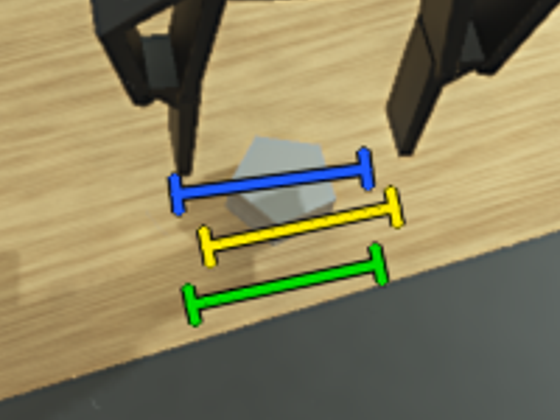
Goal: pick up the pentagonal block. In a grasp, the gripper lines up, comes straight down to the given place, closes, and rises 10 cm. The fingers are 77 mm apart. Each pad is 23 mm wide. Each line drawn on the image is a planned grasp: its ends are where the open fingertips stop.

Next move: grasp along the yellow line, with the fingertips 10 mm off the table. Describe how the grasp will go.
It's held firmly, and lifts cleanly.
